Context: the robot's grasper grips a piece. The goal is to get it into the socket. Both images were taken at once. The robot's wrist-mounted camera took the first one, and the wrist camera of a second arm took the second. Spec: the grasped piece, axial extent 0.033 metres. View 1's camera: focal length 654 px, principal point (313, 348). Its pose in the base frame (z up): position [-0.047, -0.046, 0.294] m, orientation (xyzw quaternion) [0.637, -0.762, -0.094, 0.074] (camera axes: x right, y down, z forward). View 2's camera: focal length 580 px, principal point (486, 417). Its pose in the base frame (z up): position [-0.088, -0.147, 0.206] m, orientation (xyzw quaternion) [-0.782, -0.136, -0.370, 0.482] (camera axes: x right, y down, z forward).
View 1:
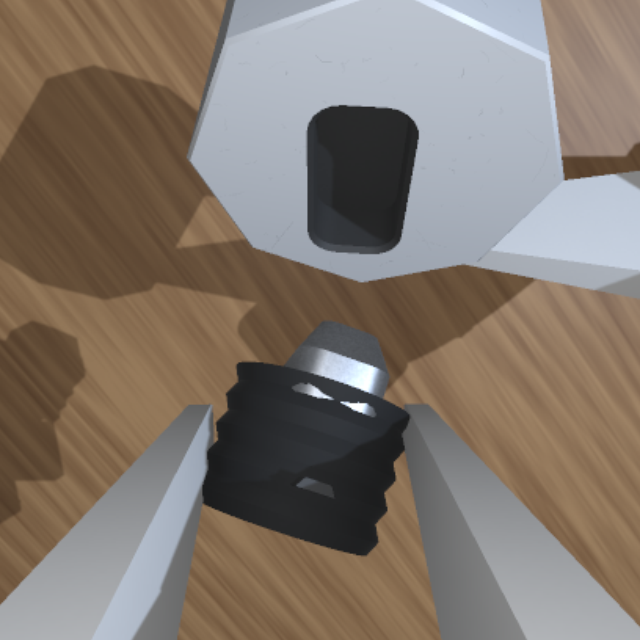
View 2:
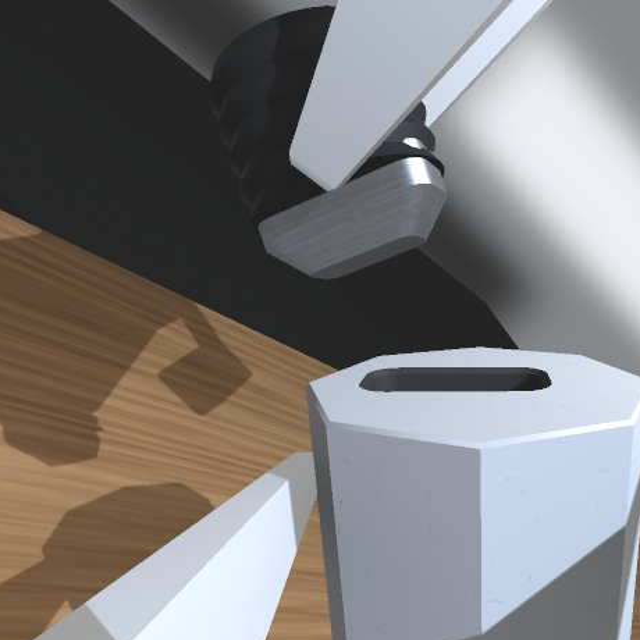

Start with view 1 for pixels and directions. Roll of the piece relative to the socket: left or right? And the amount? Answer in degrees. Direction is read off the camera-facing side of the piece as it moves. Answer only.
13° right
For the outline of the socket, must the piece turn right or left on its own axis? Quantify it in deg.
13° left
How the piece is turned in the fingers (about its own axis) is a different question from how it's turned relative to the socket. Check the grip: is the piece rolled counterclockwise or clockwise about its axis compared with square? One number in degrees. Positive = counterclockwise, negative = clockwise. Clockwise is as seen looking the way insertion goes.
-9
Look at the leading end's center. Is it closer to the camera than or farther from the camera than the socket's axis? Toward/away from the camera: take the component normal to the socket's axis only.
Farther
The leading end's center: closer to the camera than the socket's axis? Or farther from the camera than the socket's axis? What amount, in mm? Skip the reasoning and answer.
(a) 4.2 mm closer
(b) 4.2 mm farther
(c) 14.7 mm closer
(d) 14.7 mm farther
d
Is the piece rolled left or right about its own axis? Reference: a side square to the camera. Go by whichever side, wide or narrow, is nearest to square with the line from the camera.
Right
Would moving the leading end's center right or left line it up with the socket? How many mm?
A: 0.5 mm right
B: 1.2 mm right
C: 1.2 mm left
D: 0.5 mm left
B
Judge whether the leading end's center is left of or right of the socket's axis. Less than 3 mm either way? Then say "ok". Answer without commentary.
ok
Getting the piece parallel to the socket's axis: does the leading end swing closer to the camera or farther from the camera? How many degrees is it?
18° farther
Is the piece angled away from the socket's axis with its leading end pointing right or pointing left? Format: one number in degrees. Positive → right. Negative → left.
13
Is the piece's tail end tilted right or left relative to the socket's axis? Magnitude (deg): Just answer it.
13° left
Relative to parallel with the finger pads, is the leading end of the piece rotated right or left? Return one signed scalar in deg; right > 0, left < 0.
18
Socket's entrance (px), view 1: (358, 189)
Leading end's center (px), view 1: (340, 339)
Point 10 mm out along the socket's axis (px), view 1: (355, 234)
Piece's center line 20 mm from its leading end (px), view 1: (305, 450)
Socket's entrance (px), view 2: (456, 378)
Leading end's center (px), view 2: (368, 258)
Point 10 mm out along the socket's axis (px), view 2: (455, 323)
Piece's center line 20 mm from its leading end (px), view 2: (331, 143)
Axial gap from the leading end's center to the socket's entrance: 21.1 mm
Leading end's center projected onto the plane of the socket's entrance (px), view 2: (376, 377)
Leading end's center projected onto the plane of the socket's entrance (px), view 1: (347, 245)
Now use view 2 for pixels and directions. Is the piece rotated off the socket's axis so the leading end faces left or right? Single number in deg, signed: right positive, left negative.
16
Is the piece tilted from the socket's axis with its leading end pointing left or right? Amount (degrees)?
16° right
